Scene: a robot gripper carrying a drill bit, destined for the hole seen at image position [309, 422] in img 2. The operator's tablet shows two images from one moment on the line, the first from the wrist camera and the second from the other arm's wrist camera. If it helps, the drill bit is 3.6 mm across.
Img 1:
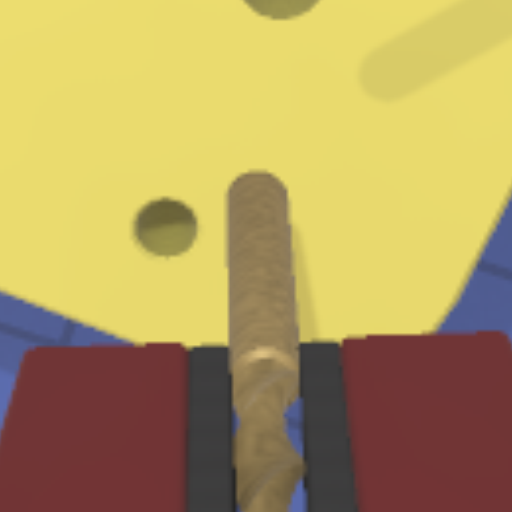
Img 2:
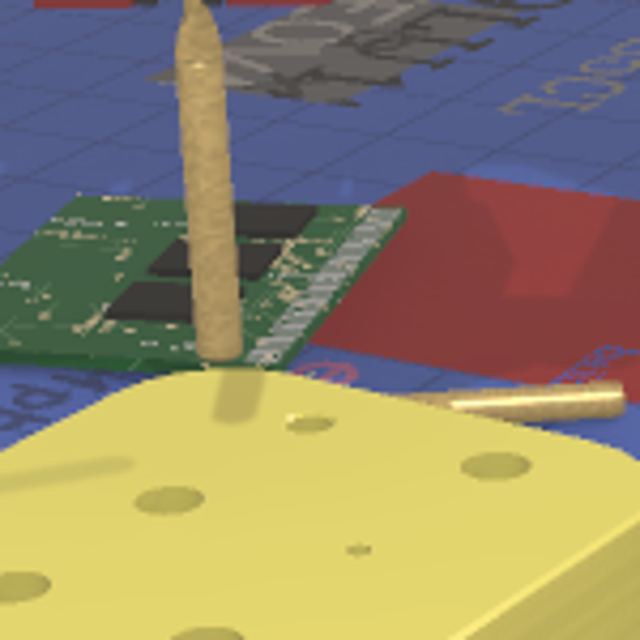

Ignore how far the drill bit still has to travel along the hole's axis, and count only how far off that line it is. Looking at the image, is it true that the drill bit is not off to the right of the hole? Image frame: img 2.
Yes

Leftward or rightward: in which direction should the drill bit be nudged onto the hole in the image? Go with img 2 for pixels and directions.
Rightward

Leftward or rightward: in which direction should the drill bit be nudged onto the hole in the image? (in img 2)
Rightward

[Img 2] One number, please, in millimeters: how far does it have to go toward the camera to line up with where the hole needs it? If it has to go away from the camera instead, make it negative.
-3.7 mm

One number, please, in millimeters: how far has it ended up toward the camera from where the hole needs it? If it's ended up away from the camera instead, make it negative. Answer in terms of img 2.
+3.7 mm
